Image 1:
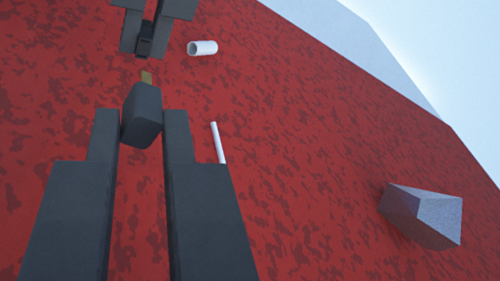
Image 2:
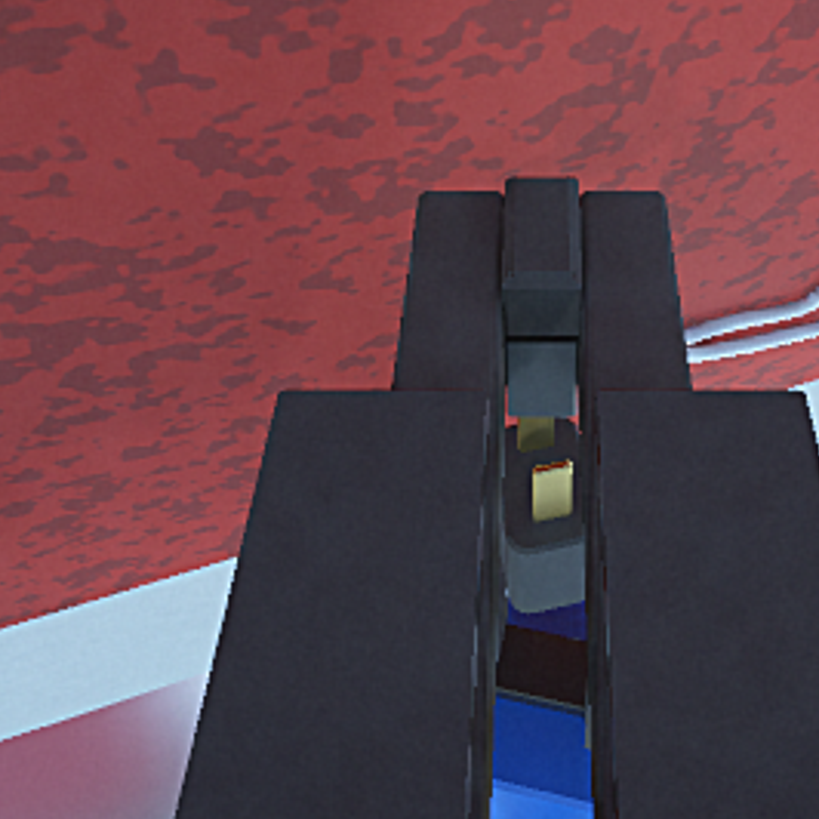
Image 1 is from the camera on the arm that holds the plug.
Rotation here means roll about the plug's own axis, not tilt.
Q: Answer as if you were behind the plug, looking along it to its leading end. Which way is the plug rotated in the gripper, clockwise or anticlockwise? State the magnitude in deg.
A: 24° clockwise
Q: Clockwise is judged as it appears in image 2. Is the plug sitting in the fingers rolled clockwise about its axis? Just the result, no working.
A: no
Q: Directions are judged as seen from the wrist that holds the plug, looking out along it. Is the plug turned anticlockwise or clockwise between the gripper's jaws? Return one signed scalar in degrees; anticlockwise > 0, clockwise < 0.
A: -24
